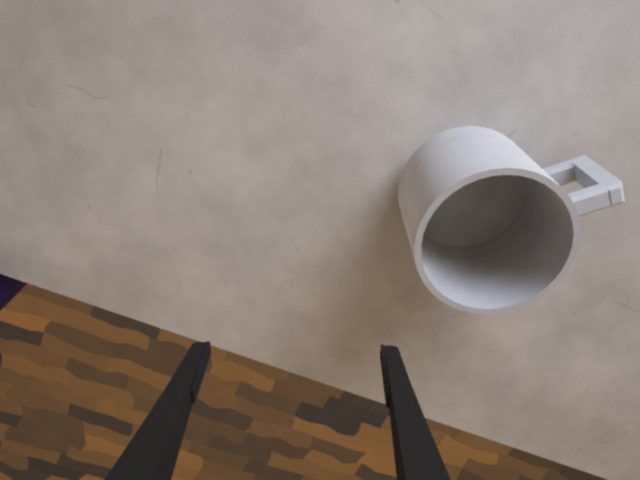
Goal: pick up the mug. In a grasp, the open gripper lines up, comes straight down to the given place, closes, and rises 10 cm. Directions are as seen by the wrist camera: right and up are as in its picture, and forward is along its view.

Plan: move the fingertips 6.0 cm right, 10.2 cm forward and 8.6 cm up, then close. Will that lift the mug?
No.

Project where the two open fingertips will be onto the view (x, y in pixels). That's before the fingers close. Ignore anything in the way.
(370, 136) and (476, 137)

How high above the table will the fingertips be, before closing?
5.9 cm

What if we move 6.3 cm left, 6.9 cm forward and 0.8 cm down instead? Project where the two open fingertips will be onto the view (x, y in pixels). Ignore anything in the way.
(100, 333) and (220, 336)

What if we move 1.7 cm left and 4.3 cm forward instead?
(191, 325) and (325, 327)

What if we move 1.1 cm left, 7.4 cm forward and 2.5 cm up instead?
(219, 258) and (337, 260)

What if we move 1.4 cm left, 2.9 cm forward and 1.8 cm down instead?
(188, 380) and (332, 383)
